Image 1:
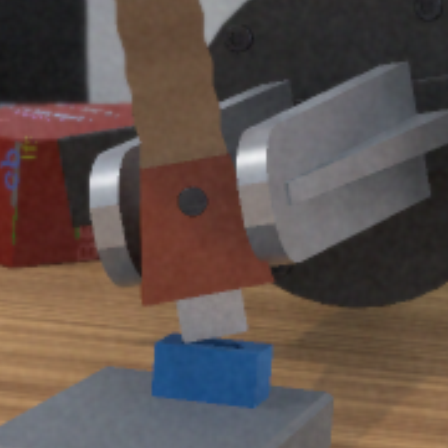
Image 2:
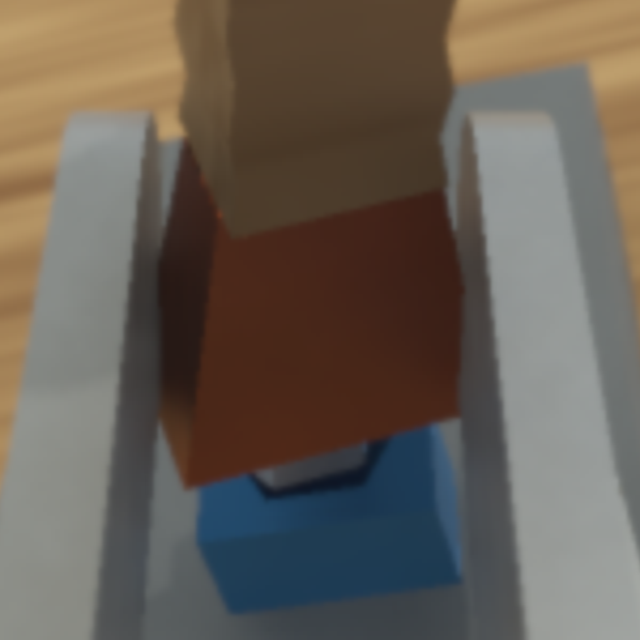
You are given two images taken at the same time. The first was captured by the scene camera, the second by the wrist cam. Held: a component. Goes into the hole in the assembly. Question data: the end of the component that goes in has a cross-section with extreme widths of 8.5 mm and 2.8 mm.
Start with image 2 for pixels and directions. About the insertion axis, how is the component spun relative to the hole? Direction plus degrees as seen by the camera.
CCW 19°

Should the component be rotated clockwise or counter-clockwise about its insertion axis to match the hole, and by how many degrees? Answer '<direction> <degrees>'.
clockwise 19

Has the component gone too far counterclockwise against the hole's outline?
Yes

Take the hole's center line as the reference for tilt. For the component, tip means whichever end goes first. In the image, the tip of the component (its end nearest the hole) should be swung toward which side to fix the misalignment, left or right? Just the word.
right

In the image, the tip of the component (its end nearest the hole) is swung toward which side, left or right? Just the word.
left

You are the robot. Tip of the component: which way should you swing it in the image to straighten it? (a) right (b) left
a
